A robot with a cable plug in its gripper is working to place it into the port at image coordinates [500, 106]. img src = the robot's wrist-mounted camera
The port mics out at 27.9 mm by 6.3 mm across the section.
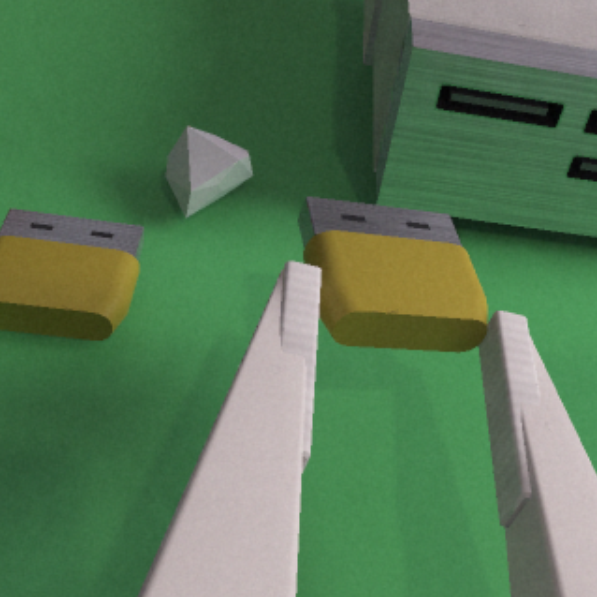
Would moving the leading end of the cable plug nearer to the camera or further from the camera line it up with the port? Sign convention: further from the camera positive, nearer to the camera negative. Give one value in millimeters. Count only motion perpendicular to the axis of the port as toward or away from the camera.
9
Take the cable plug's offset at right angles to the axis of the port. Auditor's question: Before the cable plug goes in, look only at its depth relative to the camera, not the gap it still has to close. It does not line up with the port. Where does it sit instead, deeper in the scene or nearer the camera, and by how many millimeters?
Nearer the camera, 9 mm
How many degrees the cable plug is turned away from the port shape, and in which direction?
8° clockwise
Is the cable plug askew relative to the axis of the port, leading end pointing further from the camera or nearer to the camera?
Nearer
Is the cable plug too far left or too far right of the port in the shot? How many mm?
Left, 27 mm
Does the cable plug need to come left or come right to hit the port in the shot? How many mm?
Right, 27 mm
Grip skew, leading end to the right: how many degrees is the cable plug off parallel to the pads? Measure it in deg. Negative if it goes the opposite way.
-12
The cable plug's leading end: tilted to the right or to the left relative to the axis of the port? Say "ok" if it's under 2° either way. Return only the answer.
Left
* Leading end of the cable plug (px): (375, 217)
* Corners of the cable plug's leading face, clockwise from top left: (305, 195), (450, 213), (438, 237), (296, 221)
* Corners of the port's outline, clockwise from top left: (441, 83), (564, 104), (555, 127), (435, 108)
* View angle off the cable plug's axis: 43°
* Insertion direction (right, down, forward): [-0.04, -0.65, 0.76]
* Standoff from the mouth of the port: 45 mm
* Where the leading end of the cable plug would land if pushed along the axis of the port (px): (374, 84)
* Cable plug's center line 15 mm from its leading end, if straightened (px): (375, 274)
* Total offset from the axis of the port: 28 mm
